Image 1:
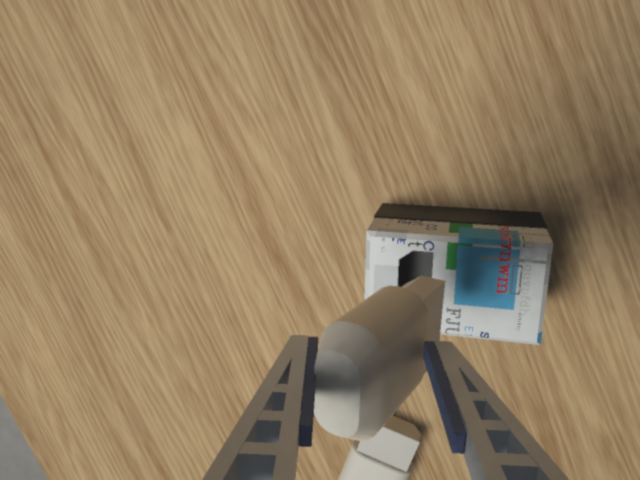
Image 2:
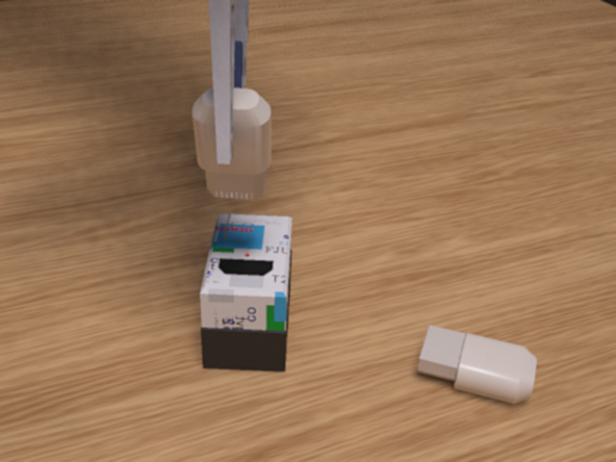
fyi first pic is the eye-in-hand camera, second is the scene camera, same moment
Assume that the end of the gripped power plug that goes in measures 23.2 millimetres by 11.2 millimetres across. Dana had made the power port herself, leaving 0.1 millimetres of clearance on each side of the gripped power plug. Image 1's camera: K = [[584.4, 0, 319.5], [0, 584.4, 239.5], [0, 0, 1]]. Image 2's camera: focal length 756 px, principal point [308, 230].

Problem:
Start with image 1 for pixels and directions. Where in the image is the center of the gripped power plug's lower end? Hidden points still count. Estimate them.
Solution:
[422, 315]
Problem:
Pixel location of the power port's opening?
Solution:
[414, 283]
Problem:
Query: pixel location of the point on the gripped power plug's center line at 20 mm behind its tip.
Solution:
[392, 342]
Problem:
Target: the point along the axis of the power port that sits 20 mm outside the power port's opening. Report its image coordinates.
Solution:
[408, 305]
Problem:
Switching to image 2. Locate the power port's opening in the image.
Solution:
[245, 267]
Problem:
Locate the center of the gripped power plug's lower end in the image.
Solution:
[236, 188]
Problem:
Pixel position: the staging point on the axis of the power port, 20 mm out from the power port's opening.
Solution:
[245, 228]
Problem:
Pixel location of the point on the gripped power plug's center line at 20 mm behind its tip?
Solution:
[234, 153]
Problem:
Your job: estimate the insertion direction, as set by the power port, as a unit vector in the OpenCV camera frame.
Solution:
[-0.04, 0.83, 0.56]
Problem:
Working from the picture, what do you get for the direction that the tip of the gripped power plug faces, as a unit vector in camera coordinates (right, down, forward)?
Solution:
[-0.04, 0.62, 0.78]
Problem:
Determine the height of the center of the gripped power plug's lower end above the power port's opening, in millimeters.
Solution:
35.6
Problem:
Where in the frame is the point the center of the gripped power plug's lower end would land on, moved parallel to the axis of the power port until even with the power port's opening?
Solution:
[237, 259]
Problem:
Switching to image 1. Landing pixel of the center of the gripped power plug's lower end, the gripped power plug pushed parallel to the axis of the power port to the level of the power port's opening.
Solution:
[430, 273]
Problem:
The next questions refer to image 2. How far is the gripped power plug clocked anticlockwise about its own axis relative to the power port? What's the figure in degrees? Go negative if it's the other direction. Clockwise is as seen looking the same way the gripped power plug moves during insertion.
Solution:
-1
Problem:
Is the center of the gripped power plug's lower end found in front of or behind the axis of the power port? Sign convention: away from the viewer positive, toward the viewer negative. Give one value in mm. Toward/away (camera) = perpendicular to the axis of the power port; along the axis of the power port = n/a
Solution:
+5.6
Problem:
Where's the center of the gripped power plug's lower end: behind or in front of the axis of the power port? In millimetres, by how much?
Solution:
5.6 mm behind
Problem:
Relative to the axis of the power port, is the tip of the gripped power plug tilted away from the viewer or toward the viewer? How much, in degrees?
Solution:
17 degrees away
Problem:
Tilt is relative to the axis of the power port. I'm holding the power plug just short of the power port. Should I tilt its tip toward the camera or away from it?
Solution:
Toward the camera.
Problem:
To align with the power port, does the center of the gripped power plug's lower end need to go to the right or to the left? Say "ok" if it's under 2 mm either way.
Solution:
right
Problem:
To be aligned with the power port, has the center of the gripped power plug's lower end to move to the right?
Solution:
yes
